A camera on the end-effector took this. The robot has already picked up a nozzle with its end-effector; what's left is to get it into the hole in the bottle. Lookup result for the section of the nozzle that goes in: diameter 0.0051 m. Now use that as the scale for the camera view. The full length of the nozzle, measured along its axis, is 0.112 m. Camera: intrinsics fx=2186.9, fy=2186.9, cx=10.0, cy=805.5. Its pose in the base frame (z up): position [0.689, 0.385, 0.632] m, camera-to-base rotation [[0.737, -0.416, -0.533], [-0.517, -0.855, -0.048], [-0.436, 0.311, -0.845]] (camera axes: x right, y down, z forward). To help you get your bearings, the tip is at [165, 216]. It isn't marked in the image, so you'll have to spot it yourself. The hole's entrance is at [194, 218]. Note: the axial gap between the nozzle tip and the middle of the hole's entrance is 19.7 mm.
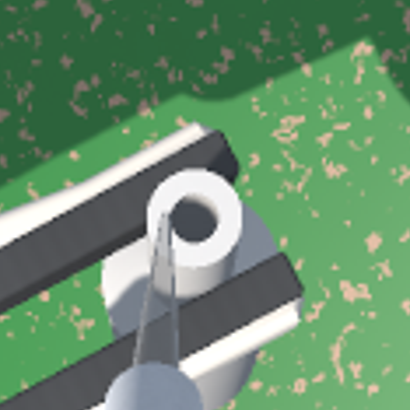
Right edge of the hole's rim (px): [218, 218]
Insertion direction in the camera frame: [0.07, -0.10, 0.99]
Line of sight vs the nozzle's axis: 21°
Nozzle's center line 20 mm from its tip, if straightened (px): [164, 182]
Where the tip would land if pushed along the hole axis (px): [166, 244]
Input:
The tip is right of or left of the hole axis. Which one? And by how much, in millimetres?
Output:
3.2 mm left
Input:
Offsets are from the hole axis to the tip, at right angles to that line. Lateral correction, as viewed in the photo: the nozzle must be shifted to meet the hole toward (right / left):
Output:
Right
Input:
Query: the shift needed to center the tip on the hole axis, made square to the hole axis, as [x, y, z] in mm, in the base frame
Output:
[3.8, 0.8, -1.8]
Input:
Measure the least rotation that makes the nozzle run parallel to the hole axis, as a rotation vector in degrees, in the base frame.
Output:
[-23, 17, 11]
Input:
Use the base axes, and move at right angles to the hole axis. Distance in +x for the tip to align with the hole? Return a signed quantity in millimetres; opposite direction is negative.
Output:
3.8
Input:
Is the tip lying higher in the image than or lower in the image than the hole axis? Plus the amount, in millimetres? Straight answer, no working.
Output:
2.9 mm lower
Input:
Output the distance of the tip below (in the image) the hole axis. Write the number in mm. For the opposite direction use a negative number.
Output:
2.9
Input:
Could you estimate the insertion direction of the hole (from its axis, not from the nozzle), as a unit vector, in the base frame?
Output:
[-0.43, 0.00, -0.90]
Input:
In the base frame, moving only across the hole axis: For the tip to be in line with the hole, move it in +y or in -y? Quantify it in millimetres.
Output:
0.8 mm +y
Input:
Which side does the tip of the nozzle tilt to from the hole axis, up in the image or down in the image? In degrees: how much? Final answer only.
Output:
30° up
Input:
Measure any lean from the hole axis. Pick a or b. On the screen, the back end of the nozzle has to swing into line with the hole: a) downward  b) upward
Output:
b
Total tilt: 30°
